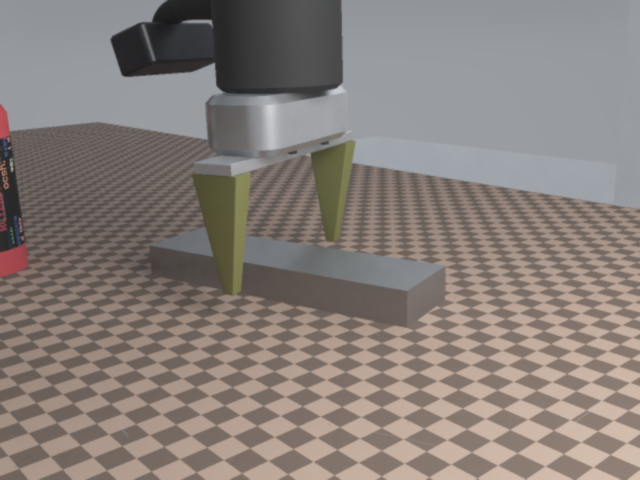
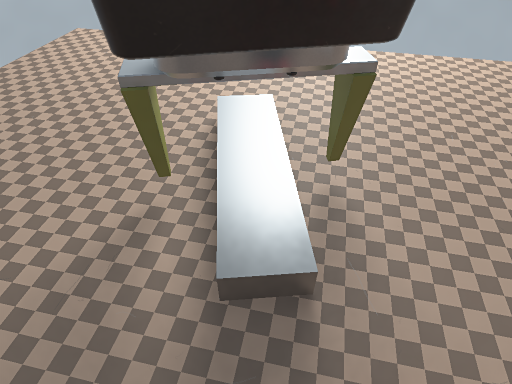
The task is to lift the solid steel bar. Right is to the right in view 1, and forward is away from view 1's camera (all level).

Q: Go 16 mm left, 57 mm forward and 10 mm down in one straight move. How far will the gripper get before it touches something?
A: About 41 mm
